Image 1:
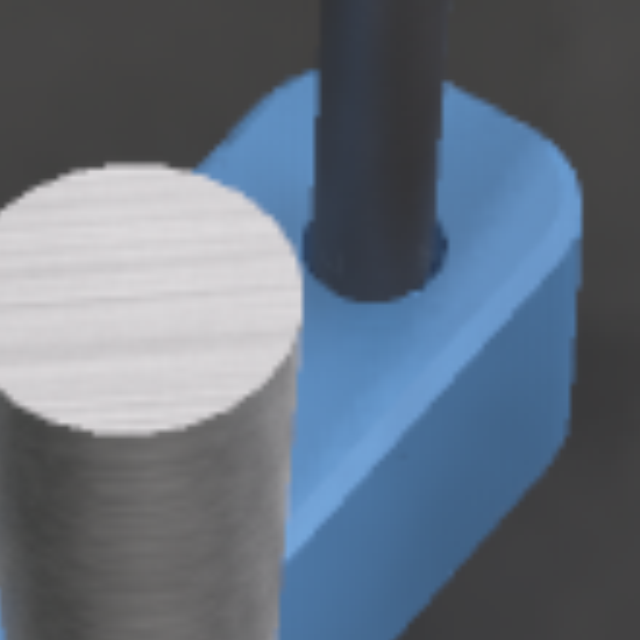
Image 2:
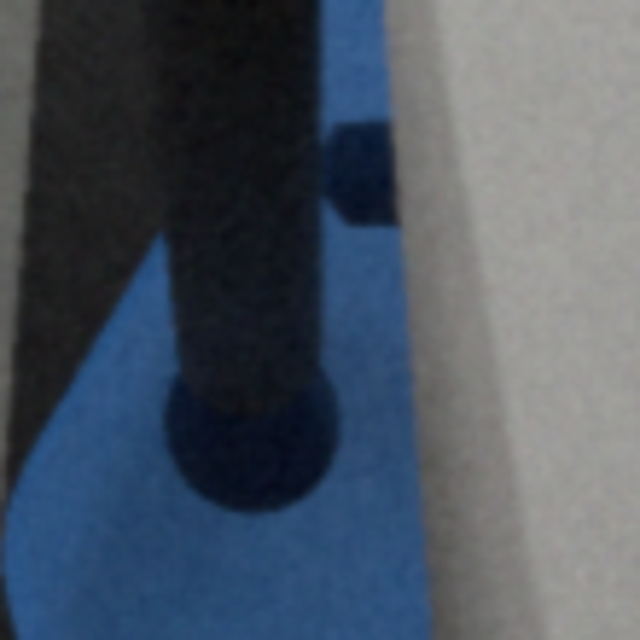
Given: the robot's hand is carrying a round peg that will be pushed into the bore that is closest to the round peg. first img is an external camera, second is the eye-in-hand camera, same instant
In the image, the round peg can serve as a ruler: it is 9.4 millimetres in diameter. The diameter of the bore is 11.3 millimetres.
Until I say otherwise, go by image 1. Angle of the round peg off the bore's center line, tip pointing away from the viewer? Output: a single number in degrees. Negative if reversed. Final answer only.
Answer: 3
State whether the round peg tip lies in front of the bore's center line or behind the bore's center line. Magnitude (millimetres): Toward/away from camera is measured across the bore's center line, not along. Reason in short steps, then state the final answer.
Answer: Image 1: tip at [370, 261], bore at [374, 245]
Image 2: tip at [248, 349], bore at [252, 419]
Let g be the gap along the axis, d the offset away from image 1's camera, and s the offset to the right in image 1
s ≈ -0.2 mm
In image 1 it looks -1.2 mm out along the axis: 0.64 g + 0.77 d = -1.2
In image 2 it looks 4.0 mm out along the axis: 0.4 g - 0.91 d - 0.14 s = 4.0
Solving: g = 2.2 mm, d = -3.4 mm
So: in front, 3.4 mm
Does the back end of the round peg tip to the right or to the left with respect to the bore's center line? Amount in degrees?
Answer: right, 1 deg
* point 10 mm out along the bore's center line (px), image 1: [375, 161]
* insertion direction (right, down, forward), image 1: [0.06, 0.57, 0.82]
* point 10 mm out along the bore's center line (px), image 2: [253, 345]
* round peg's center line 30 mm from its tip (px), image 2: [234, 56]
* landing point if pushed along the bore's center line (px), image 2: [248, 365]
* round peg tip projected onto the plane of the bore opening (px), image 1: [370, 279]
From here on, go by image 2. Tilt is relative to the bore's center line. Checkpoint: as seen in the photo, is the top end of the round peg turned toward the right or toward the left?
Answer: left
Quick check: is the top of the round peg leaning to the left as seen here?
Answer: Yes.
